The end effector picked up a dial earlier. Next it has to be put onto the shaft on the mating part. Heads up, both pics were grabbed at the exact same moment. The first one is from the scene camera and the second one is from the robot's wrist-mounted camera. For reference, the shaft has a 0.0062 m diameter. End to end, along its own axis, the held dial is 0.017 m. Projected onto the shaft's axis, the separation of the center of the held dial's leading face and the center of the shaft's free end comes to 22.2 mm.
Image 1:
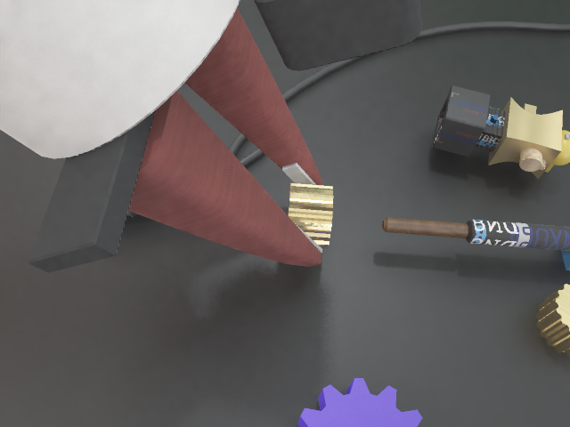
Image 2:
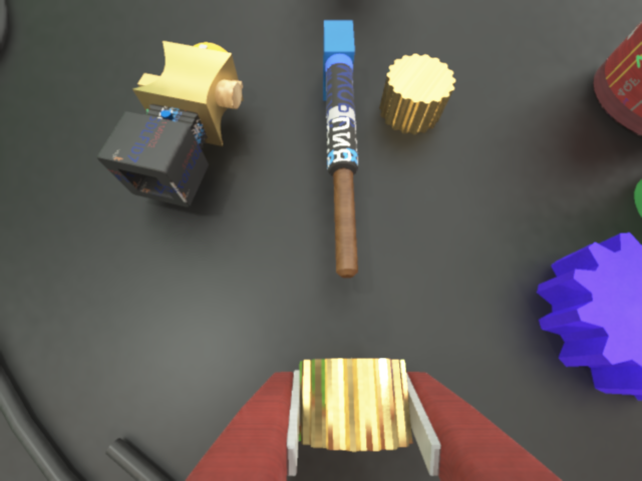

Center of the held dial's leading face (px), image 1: (329, 217)
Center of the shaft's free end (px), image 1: (383, 224)
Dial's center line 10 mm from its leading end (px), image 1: (304, 215)
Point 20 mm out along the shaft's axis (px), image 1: (334, 220)
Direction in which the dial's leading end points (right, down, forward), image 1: [1.00, 0.08, 0.00]
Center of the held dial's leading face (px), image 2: (351, 361)
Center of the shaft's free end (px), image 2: (347, 276)
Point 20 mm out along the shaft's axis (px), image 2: (350, 352)
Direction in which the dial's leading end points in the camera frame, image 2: [0.00, -0.92, 0.40]
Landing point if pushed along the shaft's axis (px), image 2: (347, 274)
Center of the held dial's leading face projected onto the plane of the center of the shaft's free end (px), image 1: (384, 221)
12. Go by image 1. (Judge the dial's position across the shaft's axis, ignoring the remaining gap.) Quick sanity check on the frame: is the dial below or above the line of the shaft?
Above
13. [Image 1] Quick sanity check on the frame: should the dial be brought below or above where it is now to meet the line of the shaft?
Below
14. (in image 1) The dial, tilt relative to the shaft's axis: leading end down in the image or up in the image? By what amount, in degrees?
0 deg
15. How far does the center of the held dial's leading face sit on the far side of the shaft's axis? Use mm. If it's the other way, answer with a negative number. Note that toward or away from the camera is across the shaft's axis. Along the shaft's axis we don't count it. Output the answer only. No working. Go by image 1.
-1.9
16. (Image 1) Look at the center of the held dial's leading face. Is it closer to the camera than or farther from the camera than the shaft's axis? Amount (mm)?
1.9 mm closer
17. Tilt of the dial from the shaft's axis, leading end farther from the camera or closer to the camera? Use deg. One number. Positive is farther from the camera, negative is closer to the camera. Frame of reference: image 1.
0
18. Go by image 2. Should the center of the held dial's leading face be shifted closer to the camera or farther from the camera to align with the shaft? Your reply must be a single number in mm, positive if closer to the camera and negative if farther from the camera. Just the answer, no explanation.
-2.3
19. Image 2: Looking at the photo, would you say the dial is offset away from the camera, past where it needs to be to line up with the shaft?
No
